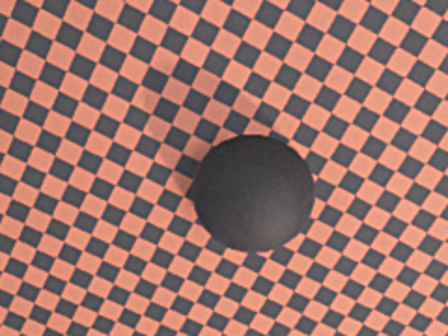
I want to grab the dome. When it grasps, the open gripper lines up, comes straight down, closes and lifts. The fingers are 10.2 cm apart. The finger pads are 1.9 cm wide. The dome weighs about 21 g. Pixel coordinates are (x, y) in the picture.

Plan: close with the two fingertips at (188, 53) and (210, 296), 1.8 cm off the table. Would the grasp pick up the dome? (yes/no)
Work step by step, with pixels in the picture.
Way in: clear.
The fingers overlap it by 0.6 cm from their tips.
They meet a corner or a slope.
That's too steep for friction to hold.
Answer: no
